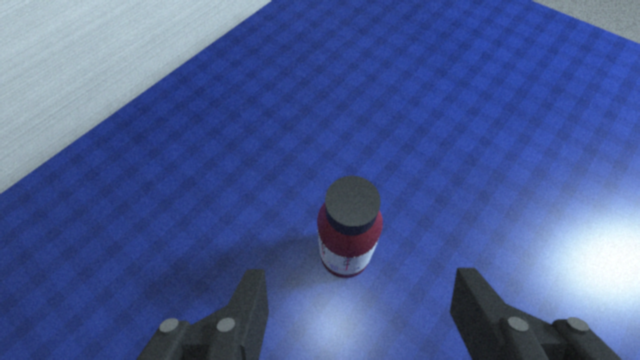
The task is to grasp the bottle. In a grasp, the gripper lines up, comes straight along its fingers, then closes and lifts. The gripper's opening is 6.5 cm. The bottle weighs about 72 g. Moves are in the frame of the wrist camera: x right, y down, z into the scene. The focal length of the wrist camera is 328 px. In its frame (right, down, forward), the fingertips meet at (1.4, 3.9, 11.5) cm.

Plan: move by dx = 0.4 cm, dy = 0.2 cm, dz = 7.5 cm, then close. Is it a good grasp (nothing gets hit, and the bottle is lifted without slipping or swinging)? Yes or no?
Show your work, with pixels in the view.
Open fingertips: (294, 251) and (406, 250)
Their height above the table: 6.5 cm
Way in: clear.
The fingers overlap it by 0.8 cm from their tips.
They meet a corner or a slope.
That's too steep for friction to hold.
Answer: No

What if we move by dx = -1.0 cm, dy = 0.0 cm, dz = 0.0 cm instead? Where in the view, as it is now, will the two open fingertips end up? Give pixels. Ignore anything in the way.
(237, 292) and (423, 291)

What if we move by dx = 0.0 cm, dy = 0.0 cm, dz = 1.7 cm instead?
(273, 278) and (436, 277)
